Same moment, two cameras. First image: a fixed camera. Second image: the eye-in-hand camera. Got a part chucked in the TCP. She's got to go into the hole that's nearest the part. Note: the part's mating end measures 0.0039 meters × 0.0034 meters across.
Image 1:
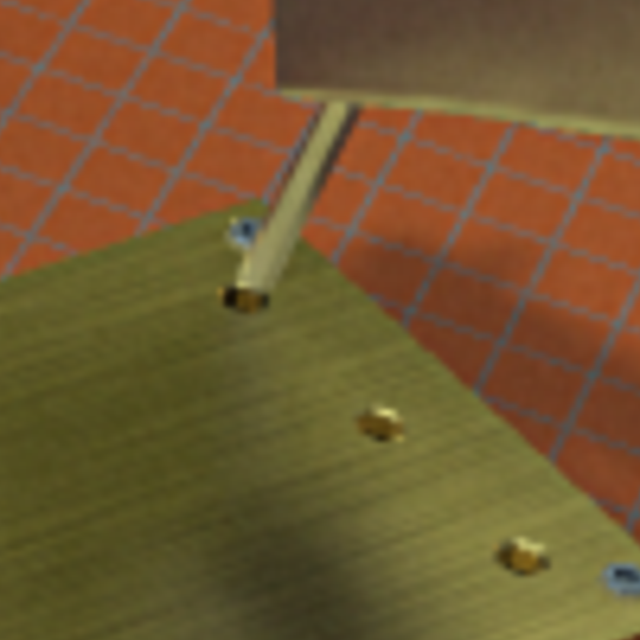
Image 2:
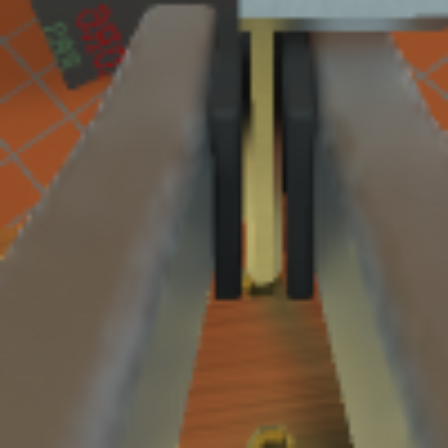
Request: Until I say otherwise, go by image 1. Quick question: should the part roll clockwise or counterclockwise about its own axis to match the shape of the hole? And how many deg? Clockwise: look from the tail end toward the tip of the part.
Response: Unclear from this view: probably between 19° clockwise and 16° counterclockwise. A closer look or another angle would help.
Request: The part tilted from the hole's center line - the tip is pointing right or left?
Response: left
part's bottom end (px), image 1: (255, 281)
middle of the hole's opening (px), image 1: (244, 297)
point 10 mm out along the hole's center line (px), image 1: (261, 219)
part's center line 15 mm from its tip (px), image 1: (311, 168)
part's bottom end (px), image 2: (264, 270)
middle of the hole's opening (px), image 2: (259, 279)
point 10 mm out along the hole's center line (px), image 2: (243, 231)
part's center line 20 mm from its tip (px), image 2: (263, 181)
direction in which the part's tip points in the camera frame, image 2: [0.00, 0.56, 0.83]
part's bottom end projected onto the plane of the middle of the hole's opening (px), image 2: (266, 279)
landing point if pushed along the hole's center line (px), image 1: (251, 296)
